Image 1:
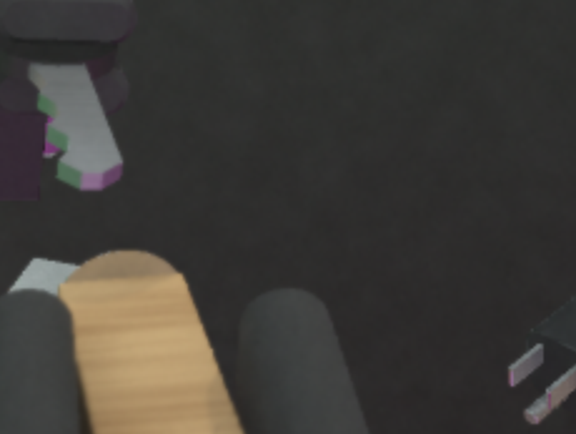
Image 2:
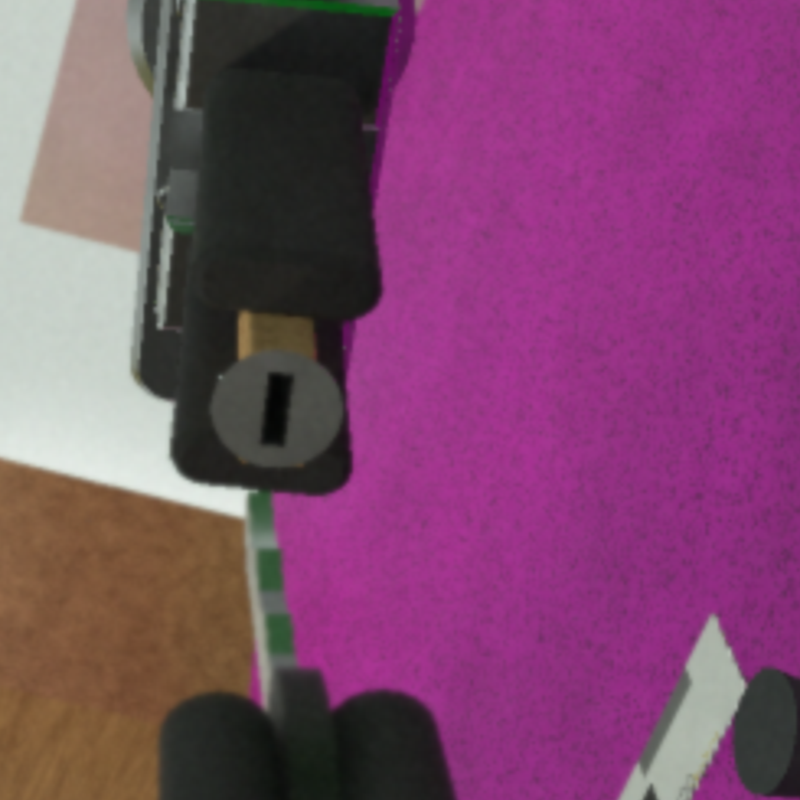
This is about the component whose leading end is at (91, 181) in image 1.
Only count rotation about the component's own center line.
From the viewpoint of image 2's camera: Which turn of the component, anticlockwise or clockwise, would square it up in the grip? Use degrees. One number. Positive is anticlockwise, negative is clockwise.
0.0

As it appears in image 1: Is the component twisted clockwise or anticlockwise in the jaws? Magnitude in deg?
0.0 degrees
